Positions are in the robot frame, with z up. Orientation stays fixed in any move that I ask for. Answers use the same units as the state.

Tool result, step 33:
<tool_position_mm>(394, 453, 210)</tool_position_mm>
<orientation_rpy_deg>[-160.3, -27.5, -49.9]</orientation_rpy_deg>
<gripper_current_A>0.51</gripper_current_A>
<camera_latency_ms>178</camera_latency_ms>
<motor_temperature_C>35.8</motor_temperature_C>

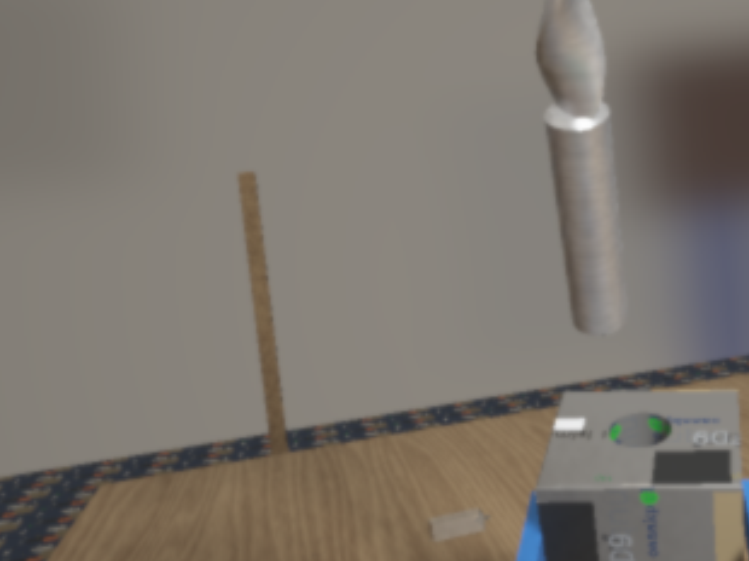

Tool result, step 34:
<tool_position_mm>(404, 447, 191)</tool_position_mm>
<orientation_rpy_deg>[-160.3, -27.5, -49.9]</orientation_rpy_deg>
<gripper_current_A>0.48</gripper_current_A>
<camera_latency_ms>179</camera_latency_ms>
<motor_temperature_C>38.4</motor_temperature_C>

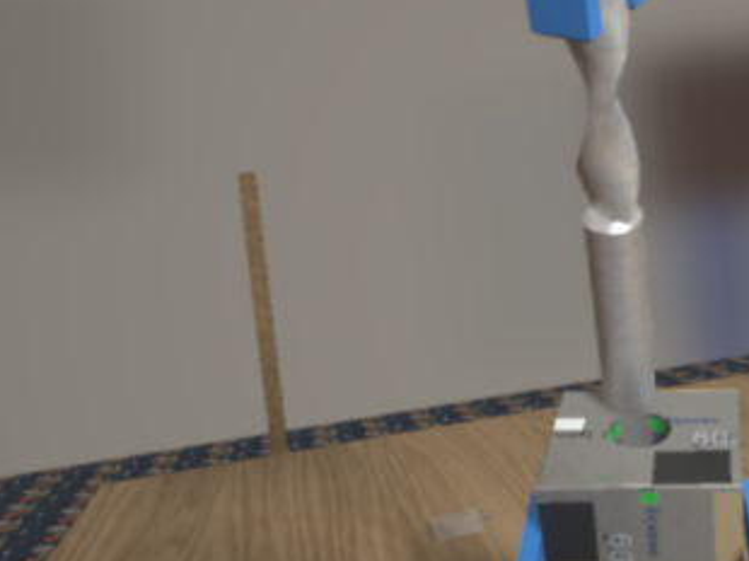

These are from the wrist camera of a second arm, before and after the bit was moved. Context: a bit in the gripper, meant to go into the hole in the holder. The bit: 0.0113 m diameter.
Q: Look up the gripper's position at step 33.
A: (394, 453, 210)
